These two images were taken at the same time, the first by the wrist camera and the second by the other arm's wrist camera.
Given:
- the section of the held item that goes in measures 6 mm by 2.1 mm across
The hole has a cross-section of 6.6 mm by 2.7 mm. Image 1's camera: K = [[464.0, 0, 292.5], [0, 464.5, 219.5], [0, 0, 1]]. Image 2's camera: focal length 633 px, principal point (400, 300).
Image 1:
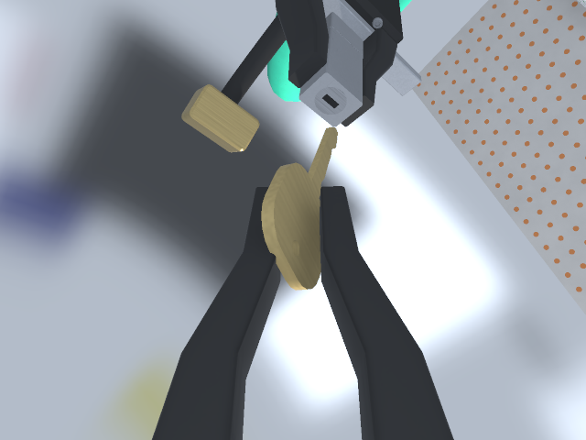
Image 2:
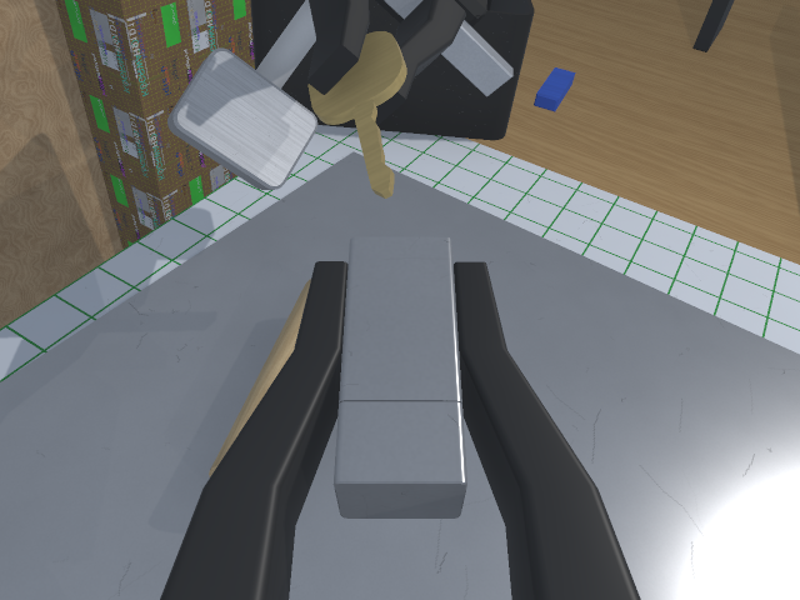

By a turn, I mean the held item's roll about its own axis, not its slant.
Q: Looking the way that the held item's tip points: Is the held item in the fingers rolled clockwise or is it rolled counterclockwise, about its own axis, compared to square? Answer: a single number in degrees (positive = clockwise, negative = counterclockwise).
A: -22
